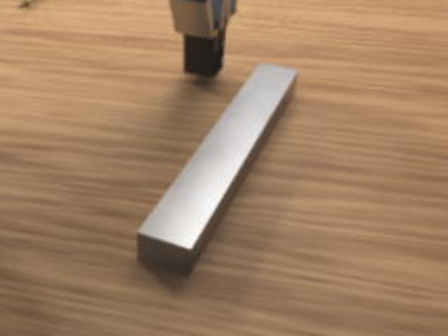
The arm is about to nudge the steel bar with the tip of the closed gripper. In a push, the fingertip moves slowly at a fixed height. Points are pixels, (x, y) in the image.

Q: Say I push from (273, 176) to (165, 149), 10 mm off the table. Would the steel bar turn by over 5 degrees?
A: Yes.
